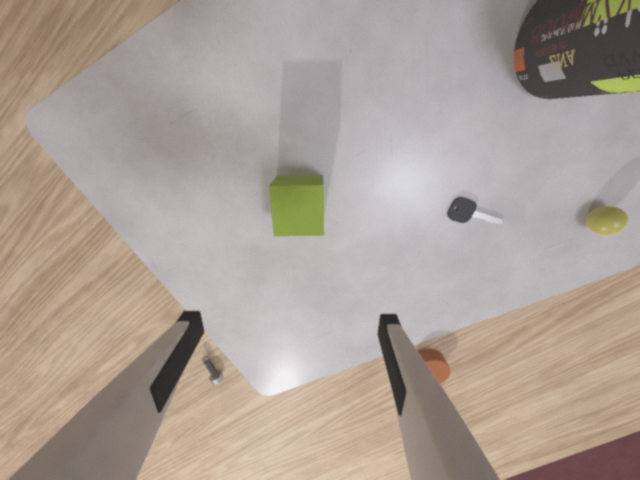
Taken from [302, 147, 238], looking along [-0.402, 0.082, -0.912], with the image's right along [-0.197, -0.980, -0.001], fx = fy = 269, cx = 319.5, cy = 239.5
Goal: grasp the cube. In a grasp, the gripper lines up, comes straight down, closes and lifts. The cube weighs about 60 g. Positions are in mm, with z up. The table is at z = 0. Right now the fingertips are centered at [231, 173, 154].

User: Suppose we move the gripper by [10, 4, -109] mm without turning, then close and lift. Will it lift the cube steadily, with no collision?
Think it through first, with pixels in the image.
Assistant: Open fingertips: [250, 213] and [342, 214]
Their height above the table: 44 mm
Way in: clear.
Between the pads: nothing. They close 4 mm short of it.
Answer: No.

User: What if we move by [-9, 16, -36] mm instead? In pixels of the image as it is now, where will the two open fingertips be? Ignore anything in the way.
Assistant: [207, 293] and [336, 295]

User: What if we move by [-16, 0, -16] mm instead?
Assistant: [229, 324] and [375, 326]
